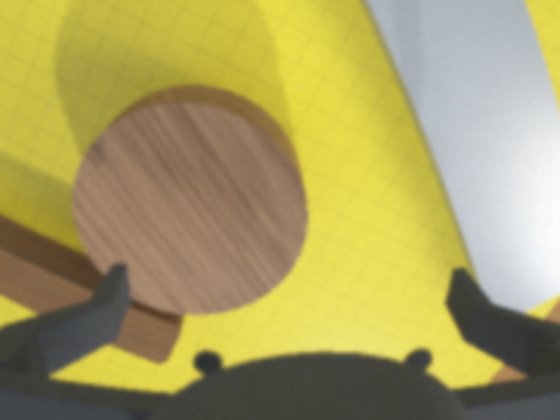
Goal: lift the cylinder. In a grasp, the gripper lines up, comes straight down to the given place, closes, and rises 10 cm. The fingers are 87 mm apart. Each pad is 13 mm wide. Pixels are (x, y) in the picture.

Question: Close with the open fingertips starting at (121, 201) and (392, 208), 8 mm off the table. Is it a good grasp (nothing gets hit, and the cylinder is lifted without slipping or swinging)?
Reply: No.
